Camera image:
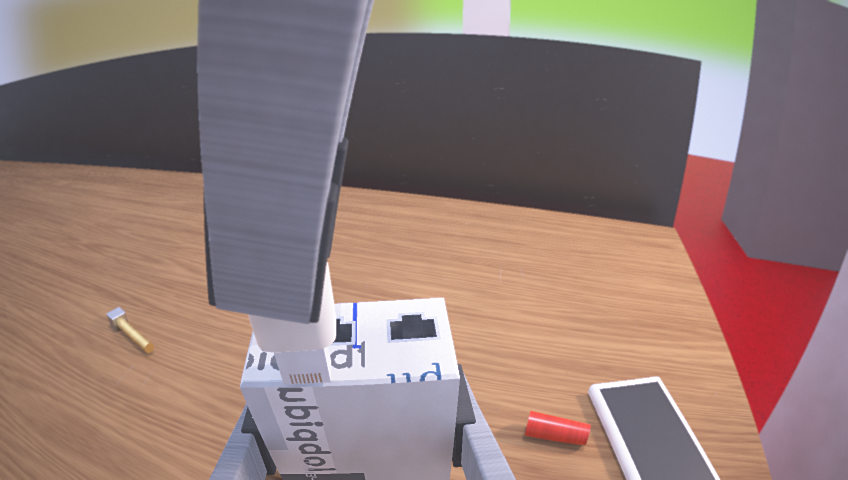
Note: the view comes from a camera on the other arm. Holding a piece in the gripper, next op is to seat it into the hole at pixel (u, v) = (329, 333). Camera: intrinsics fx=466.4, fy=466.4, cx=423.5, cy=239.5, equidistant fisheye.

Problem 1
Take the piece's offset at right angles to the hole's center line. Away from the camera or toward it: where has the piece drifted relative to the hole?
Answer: Toward it
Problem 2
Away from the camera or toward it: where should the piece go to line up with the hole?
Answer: Away from it
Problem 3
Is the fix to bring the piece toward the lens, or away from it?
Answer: Away from the lens, 13 mm.
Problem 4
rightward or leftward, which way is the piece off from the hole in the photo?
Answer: leftward
